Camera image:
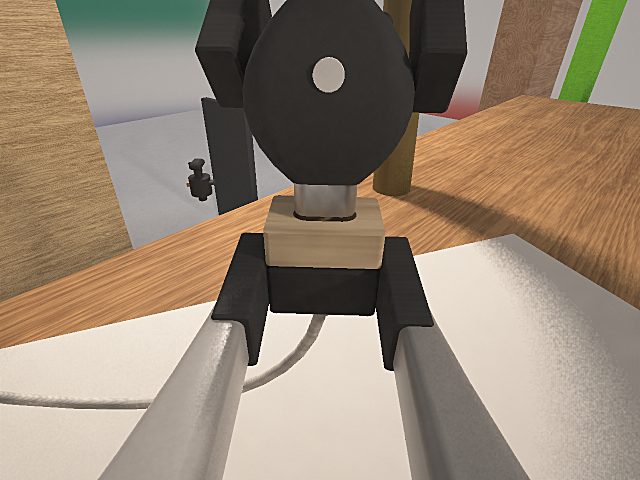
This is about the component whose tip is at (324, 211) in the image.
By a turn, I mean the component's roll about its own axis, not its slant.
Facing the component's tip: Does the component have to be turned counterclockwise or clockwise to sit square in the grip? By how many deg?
counterclockwise, 6°

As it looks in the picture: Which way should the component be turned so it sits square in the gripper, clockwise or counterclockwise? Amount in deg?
clockwise, 6°

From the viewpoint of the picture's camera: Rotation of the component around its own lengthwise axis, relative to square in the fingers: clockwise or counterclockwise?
counterclockwise

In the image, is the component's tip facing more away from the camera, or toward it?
away
